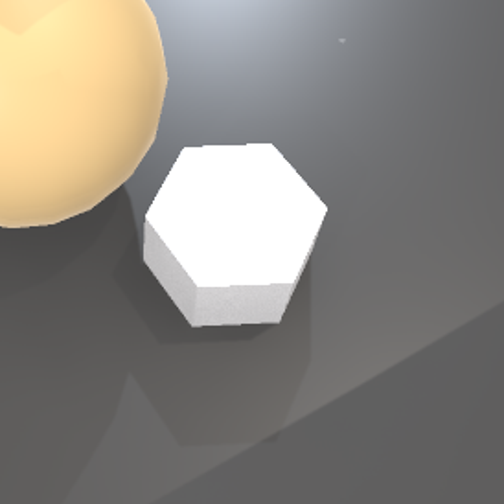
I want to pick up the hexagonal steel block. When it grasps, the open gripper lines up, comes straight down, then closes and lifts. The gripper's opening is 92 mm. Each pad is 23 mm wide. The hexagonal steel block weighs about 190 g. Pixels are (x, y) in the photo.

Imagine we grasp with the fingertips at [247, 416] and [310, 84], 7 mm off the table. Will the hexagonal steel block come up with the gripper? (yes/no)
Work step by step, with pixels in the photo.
Way in: clear.
The fingers overlap it by 15 mm from their tips.
Width at the pads: 38 mm
Once gripped, the pads press on it about 10° from head-on.
Weight: about 190 g
Center of mass: [231, 235], 11 mm horizontally from the middle of where it's gripped
The pads can hold that.
Answer: yes
